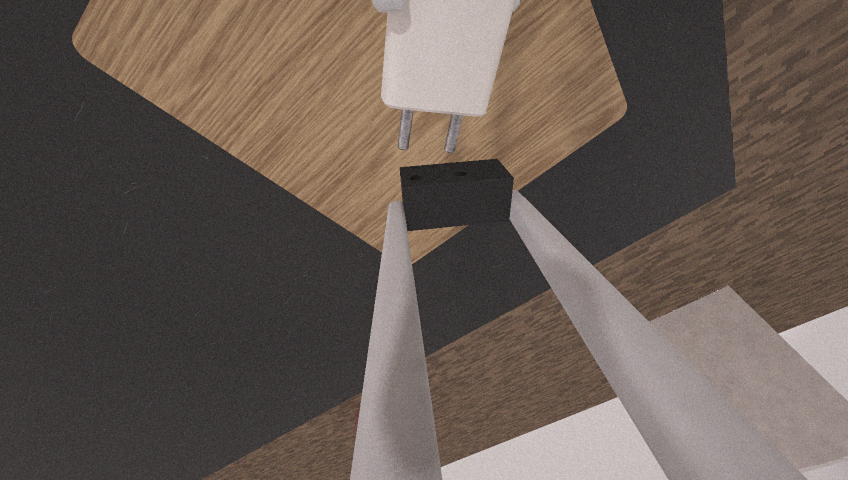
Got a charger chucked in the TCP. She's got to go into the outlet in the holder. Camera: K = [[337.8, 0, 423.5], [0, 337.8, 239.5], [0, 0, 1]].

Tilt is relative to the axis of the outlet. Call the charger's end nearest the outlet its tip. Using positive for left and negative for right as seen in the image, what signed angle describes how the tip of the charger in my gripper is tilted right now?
12°
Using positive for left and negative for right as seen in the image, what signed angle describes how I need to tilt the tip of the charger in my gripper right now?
-12°
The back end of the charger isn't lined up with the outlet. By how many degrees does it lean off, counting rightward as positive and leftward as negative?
+12°
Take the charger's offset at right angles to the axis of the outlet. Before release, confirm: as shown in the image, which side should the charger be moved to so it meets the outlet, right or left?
Right
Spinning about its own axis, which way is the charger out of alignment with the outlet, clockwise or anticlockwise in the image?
It's out anticlockwise.
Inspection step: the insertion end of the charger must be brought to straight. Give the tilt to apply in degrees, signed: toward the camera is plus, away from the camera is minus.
3°
